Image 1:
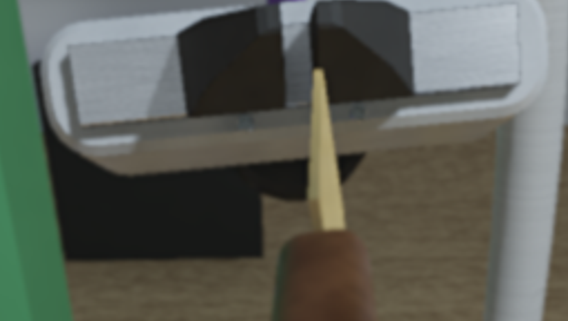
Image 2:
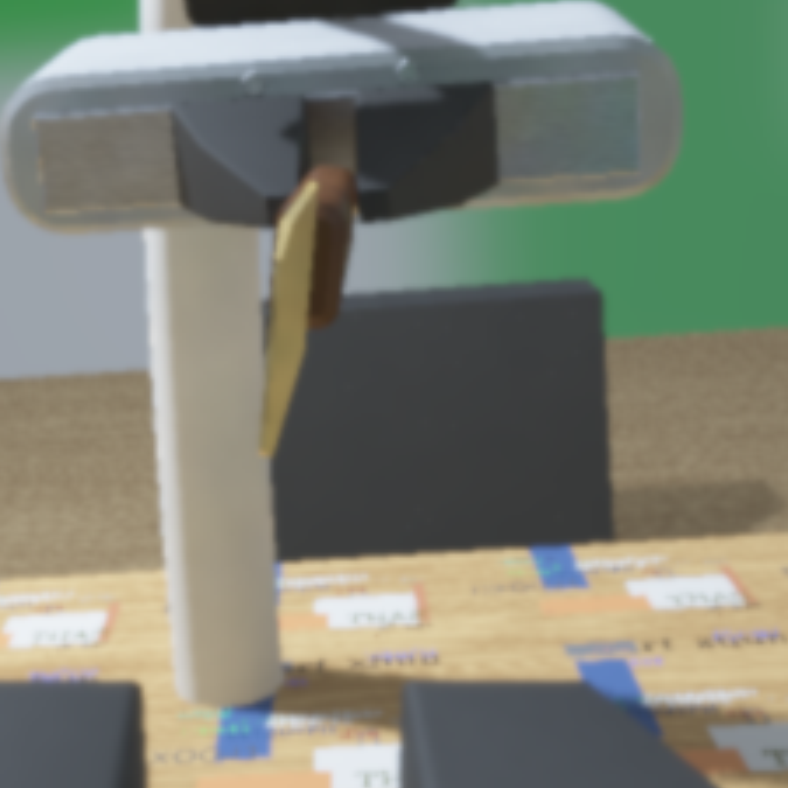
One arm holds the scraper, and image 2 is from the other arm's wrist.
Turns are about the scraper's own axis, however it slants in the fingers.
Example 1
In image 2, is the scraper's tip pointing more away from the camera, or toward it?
toward
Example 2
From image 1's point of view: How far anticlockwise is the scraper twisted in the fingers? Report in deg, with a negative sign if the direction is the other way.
8.9
